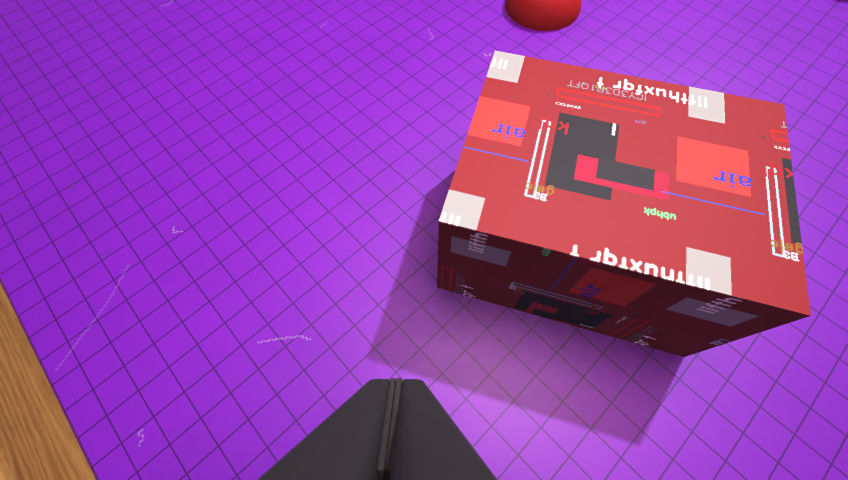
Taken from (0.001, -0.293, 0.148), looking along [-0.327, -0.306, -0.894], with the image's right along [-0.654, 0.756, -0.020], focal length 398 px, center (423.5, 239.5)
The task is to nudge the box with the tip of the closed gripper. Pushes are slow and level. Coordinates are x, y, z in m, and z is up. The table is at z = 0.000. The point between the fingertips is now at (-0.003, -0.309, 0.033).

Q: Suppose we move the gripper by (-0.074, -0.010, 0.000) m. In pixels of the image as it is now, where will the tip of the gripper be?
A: (519, 191)

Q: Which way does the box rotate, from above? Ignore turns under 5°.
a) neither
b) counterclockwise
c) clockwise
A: c

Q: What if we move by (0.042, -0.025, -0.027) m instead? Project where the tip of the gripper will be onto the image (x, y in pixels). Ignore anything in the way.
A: (255, 446)
